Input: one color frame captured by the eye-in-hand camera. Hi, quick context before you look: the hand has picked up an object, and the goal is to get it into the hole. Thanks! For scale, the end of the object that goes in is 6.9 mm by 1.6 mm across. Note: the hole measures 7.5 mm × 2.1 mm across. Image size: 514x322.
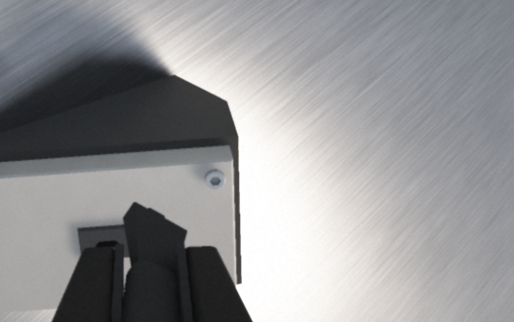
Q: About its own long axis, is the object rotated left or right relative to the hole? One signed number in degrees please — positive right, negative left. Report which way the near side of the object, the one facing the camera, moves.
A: 35
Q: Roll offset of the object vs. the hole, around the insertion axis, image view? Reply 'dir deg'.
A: cw 35
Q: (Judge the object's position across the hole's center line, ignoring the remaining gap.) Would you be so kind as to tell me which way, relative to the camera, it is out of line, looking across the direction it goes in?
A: Toward the camera
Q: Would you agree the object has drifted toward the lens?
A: Yes
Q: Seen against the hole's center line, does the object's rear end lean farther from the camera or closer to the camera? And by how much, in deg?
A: closer, 4 degrees
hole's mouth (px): (107, 244)
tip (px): (155, 213)
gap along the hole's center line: 17.5 mm
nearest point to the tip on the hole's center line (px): (104, 288)
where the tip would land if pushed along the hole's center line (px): (154, 175)
